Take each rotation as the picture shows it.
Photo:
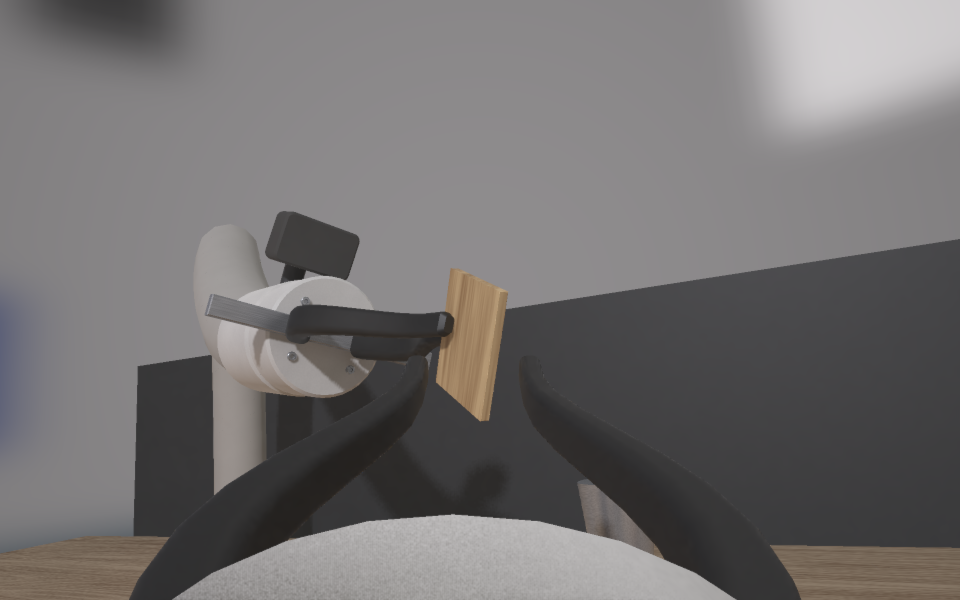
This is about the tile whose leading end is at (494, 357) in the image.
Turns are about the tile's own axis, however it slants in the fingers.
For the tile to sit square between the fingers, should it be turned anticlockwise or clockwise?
clockwise
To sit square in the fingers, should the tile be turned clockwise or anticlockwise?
clockwise
